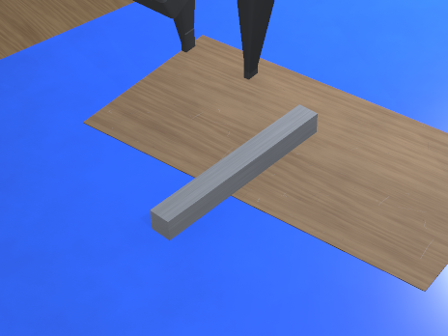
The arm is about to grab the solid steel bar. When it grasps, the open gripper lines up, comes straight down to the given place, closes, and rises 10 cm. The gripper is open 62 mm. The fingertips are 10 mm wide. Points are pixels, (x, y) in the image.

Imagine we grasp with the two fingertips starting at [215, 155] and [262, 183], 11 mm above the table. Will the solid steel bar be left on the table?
No.
